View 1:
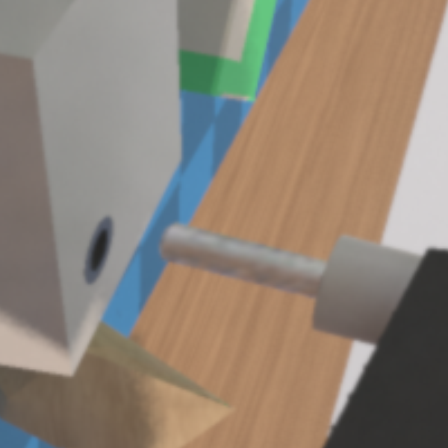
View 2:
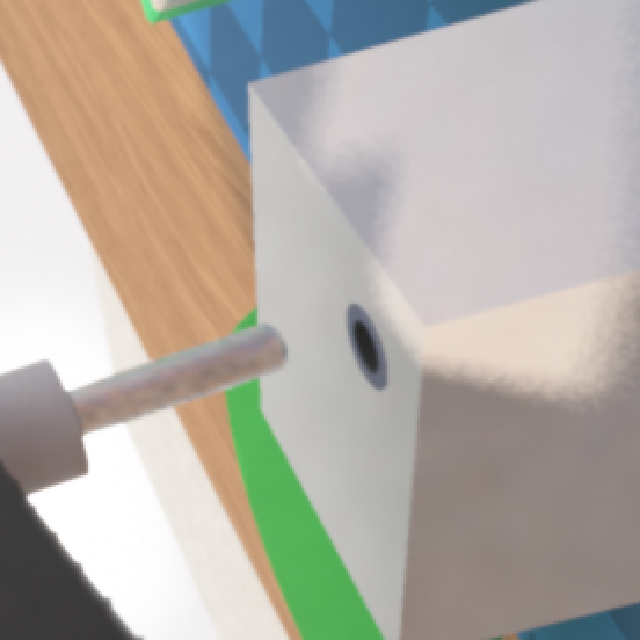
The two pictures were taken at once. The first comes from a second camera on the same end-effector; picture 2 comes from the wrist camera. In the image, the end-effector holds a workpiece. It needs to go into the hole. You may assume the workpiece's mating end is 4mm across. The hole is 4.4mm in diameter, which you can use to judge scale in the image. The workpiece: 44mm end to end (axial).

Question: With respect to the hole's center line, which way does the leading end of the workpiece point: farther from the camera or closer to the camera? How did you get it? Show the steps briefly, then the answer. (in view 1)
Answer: If it were straight, the workpiece would be seen about 76° from end-on
It's seen about 73° from end-on
Its rear end leans 76 - 73 = 3° closer to the camera, so its leading end points farther from the camera
Answer: farther
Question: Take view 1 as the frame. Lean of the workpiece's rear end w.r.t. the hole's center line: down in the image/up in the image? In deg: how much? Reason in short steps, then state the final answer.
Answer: Leading end at (164,240)
20 mm back along its center line: (347,286)
If it were straight, that would be at (352,272)
The difference has a component of 14.9 px down in the image
At about 9.83 px/mm, that's 14.9 / 9.83 = 1.5 mm
Its rear end leans asin(1.5 / 20) = 4° that way, so its leading end points up in the image
Answer: down, 4°
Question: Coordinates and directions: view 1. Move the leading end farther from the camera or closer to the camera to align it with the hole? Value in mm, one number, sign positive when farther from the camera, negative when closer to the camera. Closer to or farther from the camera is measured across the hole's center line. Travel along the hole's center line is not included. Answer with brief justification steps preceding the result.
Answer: View 1: leading end at (164,240), hole at (98,249)
View 2: leading end at (279,344), hole at (366,346)
Let g be the gap along the axis, d the offset away from view 1's camera, and s the offset downward in view 1
s ≈ -2.1 mm
In view 1 it looks 6.1 mm out along the axis: 0.96 g + 0.29 d = 6.1
In view 2 it looks -2.0 mm across the axis (down is positive): -0.98 d + 0.21 s = -2.0
Solving: g = 5.9 mm, d = 1.6 mm
Answer: -1.6
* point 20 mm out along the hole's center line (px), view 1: (290,283)
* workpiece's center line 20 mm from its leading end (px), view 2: (43,424)
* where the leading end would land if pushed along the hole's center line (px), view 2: (351,324)
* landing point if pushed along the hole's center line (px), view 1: (109,230)
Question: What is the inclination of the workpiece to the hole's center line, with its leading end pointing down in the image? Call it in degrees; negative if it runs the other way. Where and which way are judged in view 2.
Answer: -4
